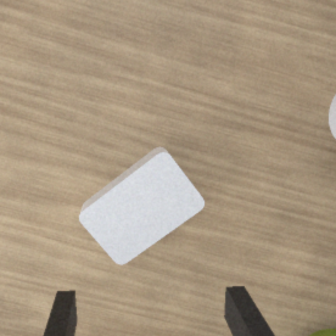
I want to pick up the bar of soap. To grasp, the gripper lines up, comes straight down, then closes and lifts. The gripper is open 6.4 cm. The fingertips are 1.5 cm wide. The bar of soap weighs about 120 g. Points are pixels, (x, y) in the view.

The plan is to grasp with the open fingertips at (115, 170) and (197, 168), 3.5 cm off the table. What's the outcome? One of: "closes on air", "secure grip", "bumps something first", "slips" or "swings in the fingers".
closes on air
